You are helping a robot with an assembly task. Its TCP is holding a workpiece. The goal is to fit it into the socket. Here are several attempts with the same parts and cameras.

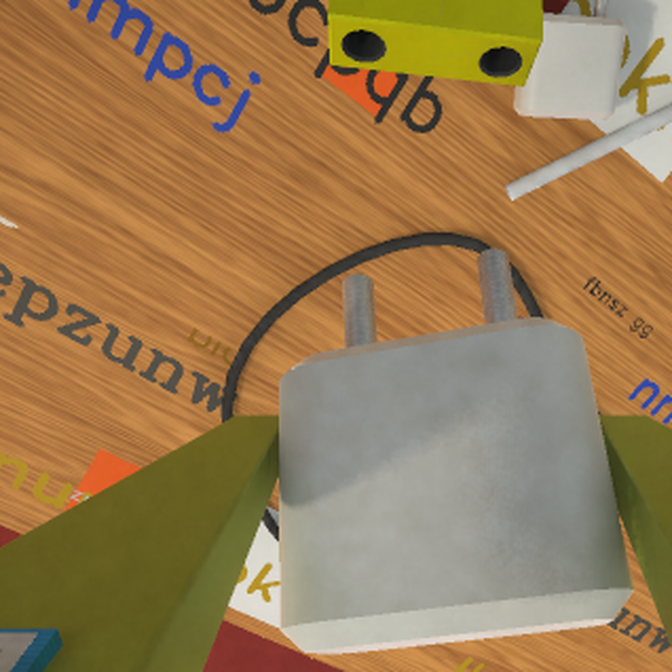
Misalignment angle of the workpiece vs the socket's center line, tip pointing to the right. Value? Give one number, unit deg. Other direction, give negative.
-6

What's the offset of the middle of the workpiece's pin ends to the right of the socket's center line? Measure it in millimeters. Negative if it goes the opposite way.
-0.6

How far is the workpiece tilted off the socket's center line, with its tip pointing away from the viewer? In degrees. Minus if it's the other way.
12

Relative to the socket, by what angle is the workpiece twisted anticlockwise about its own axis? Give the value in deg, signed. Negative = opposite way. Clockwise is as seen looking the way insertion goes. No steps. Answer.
17

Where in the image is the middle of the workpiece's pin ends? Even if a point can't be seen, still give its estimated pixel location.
(424, 268)

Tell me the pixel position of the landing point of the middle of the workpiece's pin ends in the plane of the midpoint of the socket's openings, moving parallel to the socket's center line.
(428, 83)

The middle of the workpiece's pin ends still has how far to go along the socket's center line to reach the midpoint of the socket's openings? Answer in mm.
28.8 mm

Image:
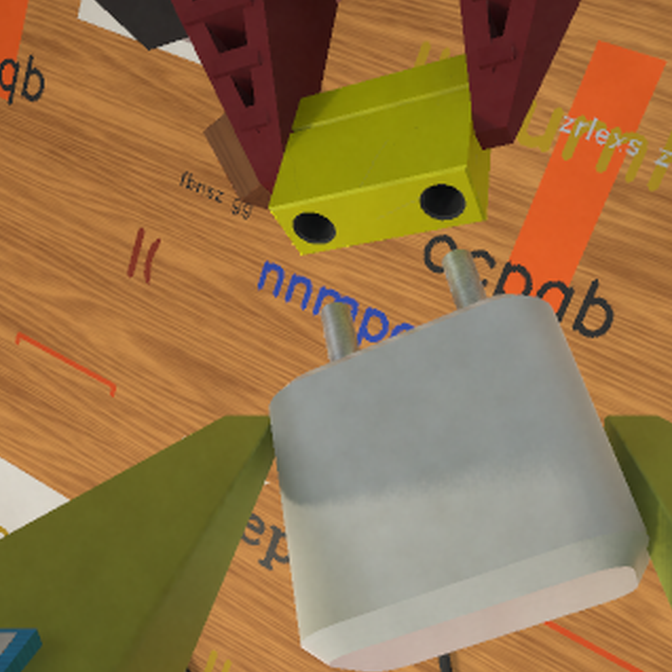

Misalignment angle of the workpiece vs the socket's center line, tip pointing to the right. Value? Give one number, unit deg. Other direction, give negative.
-18

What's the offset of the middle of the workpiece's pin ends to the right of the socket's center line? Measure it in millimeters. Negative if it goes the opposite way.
4.0

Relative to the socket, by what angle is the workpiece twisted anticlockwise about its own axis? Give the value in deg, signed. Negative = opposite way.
0

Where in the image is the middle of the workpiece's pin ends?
(394, 283)

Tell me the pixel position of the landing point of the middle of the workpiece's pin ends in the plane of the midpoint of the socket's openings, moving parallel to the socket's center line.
(398, 259)

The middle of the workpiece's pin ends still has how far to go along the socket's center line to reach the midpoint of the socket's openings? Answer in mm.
4.7 mm

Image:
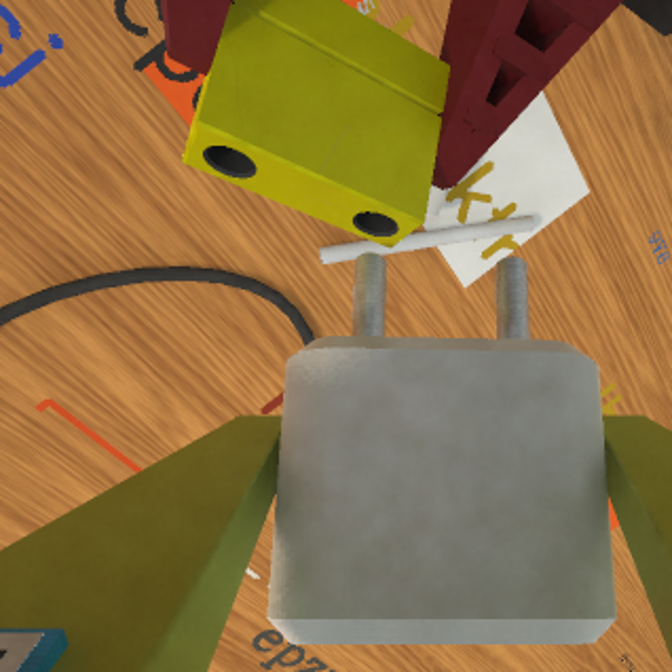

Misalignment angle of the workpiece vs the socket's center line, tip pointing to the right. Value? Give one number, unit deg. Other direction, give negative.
-7

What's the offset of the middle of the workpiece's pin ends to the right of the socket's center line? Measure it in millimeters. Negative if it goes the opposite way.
18.4

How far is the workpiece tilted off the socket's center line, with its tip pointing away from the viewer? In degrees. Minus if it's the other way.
4

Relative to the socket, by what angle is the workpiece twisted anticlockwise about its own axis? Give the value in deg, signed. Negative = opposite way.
29

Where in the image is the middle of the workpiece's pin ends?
(441, 260)

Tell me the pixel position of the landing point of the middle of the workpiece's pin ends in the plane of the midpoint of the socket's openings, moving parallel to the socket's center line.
(443, 249)

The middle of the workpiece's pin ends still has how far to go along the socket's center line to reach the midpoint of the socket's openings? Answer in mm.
1.7 mm

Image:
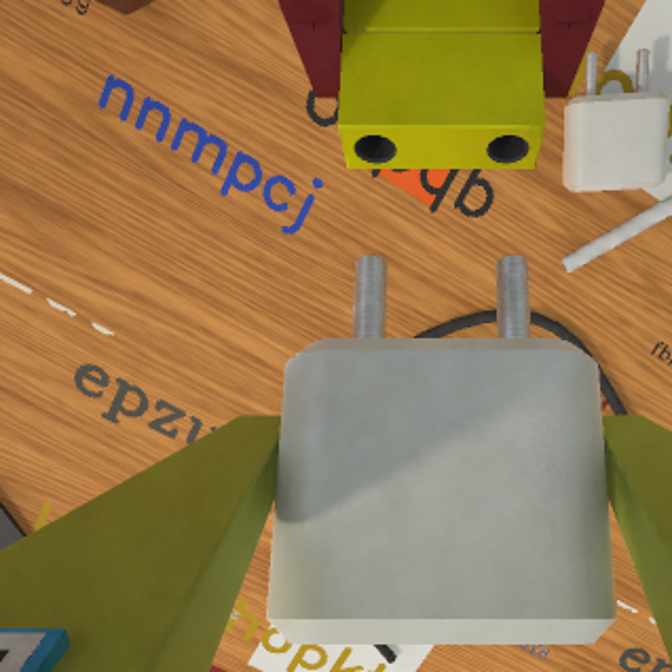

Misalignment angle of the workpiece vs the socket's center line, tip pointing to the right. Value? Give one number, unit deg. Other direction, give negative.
0

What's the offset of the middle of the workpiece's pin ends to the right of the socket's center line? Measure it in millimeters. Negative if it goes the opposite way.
0.0

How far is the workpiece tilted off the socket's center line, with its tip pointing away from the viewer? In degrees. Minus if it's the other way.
0

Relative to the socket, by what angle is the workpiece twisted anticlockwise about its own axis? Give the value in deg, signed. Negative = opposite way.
0

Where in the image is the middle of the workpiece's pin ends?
(441, 260)

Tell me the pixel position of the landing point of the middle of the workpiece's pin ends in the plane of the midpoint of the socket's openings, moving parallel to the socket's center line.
(441, 149)

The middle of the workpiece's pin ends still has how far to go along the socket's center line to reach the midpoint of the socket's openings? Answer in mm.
17.9 mm

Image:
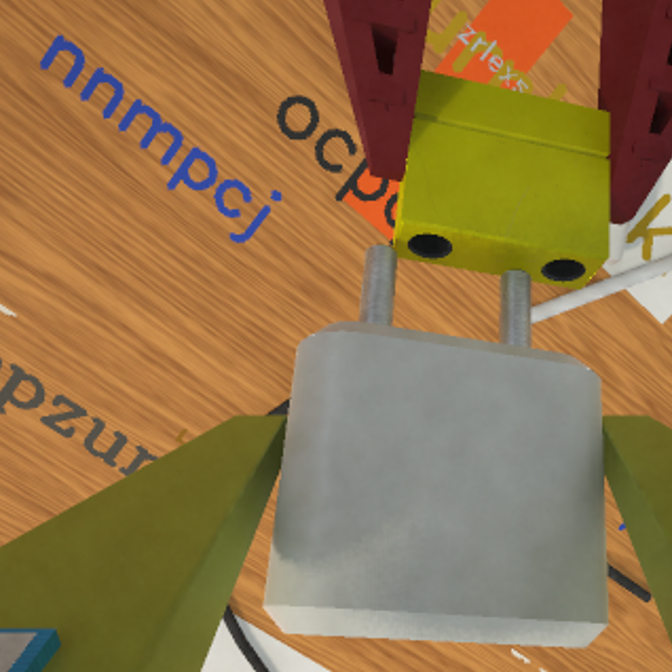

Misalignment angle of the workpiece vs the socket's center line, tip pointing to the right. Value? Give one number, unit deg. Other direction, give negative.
-2

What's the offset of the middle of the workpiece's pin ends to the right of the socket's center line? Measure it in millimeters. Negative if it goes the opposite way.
-6.4

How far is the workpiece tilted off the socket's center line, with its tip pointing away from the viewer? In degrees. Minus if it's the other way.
1

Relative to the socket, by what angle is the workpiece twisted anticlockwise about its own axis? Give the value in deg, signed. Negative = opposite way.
-3

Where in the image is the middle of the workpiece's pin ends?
(450, 263)

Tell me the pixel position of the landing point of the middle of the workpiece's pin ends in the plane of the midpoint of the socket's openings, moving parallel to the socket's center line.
(451, 255)

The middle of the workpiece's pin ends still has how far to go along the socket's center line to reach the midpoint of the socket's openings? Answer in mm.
1.3 mm

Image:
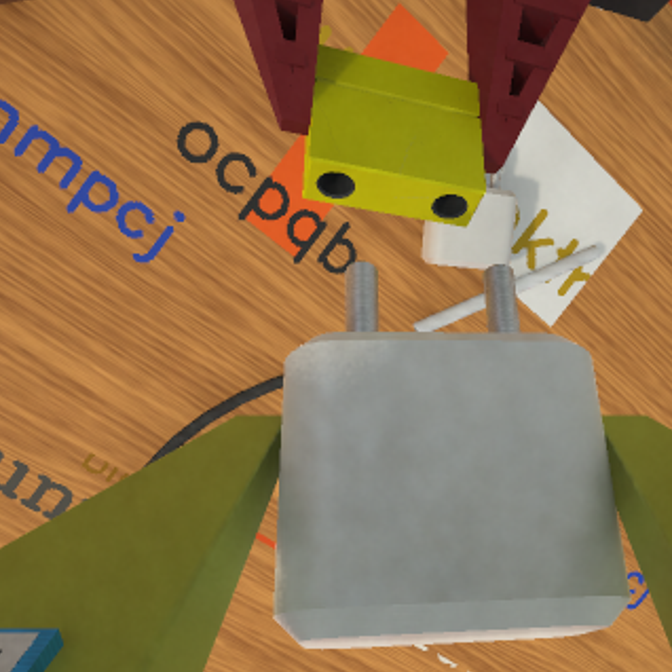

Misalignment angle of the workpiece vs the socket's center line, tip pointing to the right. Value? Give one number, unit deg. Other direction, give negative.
-1

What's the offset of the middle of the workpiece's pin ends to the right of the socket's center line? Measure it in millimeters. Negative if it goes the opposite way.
5.2

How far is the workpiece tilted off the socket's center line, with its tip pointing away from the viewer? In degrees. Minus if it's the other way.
0

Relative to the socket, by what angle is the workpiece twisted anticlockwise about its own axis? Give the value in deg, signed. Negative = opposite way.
11

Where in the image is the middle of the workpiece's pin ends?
(430, 269)

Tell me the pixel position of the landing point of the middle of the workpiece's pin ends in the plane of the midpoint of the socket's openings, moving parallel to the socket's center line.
(426, 158)

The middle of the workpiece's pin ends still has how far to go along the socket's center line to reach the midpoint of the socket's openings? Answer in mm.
20.0 mm

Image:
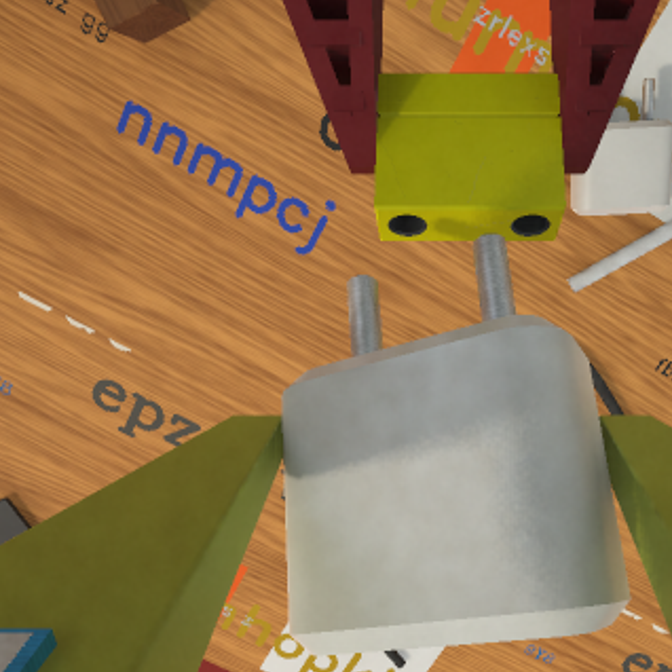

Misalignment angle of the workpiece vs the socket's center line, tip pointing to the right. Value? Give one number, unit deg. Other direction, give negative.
-6

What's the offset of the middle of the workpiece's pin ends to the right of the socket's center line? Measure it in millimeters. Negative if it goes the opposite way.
-6.7

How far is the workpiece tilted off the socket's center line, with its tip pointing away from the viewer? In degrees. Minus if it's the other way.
0

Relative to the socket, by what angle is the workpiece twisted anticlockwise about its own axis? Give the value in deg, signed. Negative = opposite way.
24

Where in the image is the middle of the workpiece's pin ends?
(422, 260)

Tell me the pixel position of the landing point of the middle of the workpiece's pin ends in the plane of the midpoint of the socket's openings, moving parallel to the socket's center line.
(423, 187)

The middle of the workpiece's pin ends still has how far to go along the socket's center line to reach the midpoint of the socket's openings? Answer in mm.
11.6 mm

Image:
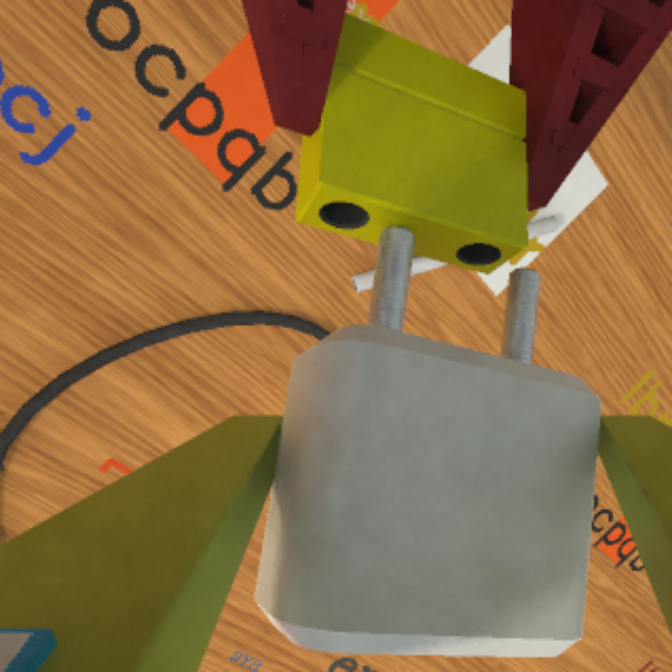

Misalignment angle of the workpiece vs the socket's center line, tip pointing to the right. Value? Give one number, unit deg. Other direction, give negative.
6

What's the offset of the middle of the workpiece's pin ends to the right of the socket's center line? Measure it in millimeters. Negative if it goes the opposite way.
6.5

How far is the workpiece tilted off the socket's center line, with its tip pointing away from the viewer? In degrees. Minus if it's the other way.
-6

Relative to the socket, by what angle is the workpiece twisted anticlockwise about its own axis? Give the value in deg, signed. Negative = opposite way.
1

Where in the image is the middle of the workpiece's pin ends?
(465, 252)

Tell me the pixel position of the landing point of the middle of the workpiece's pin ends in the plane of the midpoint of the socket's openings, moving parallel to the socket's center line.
(465, 247)

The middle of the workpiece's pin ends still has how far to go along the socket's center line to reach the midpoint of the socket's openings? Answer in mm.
0.8 mm
